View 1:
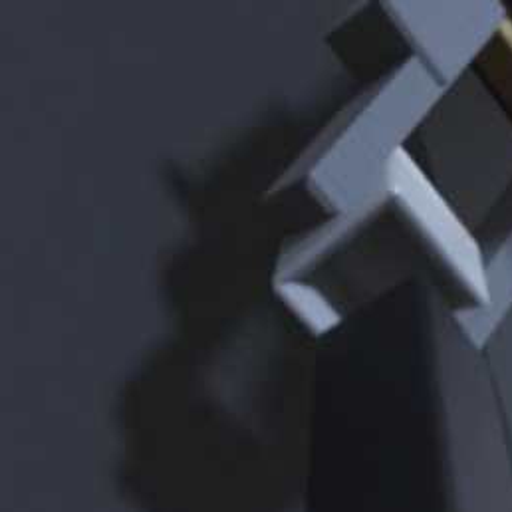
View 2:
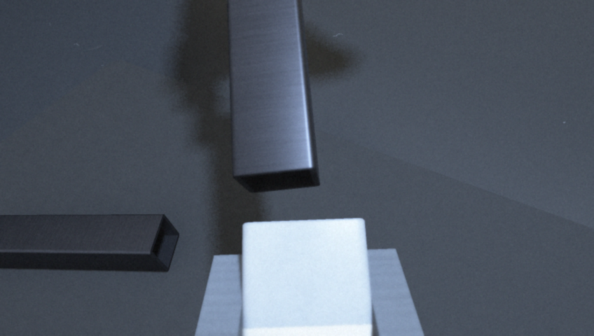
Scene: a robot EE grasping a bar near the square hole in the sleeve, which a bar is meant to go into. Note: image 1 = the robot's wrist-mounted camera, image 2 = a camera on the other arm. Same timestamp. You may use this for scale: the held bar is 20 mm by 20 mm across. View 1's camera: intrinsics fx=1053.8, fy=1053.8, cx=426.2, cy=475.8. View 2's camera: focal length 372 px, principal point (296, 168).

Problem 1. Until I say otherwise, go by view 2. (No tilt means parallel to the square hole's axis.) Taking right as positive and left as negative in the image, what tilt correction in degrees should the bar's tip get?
-3°

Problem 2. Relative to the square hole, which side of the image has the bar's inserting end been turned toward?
Right

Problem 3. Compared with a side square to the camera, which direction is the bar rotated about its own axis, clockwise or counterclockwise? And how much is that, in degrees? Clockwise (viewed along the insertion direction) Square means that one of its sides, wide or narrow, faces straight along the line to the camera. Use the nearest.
8° clockwise

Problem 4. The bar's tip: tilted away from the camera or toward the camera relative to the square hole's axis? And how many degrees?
0°

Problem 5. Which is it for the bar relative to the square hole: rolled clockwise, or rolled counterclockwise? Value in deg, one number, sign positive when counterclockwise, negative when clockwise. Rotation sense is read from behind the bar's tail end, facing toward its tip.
-5

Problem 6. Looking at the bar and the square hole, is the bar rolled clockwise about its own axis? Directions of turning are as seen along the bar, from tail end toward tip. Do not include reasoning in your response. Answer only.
yes
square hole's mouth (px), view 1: (381, 296)
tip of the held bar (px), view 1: (403, 352)
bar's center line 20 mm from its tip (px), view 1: (408, 416)
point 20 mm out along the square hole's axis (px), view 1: (380, 347)
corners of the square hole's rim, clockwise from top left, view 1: (293, 287), (390, 210), (468, 305), (372, 375)
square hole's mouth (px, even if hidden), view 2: (303, 227)
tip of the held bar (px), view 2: (279, 181)
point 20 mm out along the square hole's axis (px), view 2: (300, 151)
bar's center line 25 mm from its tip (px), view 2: (273, 94)
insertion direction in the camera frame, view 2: [0.04, 0.96, -0.28]
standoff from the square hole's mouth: 12.1 mm
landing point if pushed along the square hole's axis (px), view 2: (280, 228)
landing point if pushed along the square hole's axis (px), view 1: (402, 321)

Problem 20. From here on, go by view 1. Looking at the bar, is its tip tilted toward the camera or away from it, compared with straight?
toward

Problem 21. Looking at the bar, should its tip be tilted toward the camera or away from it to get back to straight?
away

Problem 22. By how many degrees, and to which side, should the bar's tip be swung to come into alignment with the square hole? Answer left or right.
2 degrees, right

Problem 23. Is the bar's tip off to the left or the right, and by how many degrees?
The left, 2°
